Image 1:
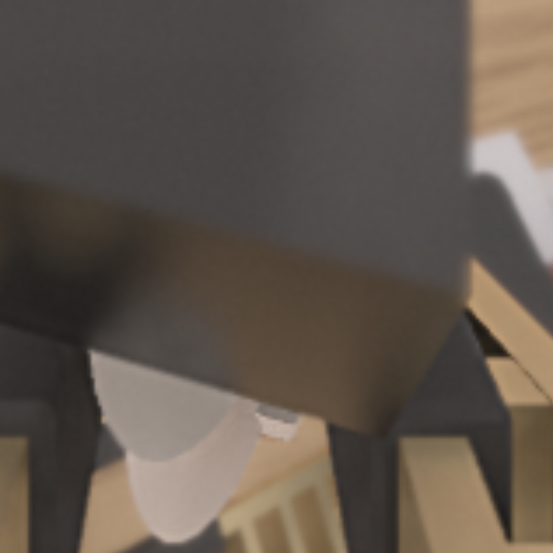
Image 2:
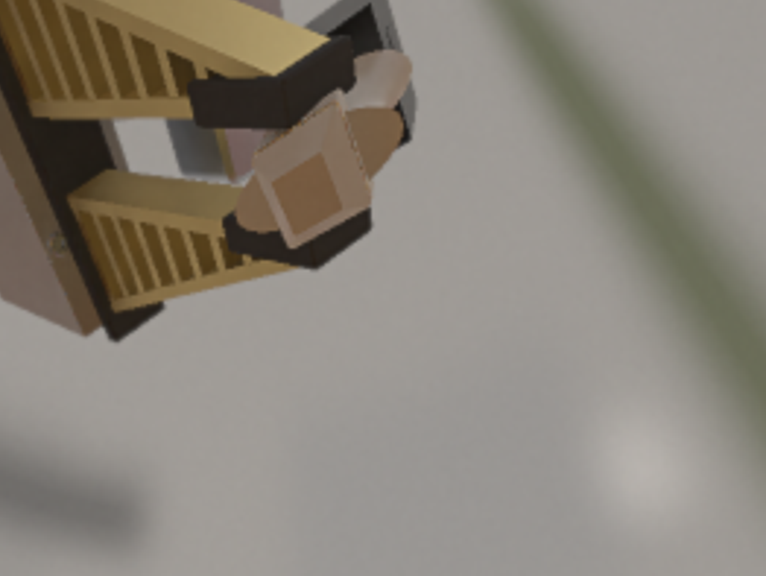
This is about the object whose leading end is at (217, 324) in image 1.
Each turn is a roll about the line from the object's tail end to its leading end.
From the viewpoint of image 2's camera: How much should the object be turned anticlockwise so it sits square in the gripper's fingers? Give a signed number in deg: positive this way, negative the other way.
-13.8
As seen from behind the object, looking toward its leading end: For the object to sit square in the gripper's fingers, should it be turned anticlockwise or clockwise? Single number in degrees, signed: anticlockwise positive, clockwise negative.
13.8
